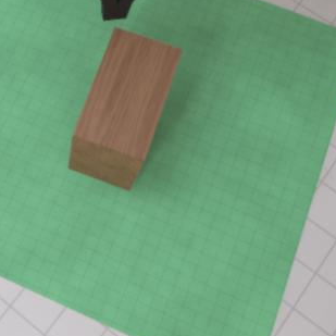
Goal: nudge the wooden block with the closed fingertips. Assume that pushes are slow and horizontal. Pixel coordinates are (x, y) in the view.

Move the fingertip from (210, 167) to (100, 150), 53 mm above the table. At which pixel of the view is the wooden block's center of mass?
(122, 111)

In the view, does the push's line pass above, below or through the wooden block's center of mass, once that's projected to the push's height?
Below it

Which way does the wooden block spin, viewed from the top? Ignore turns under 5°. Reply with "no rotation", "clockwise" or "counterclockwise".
clockwise
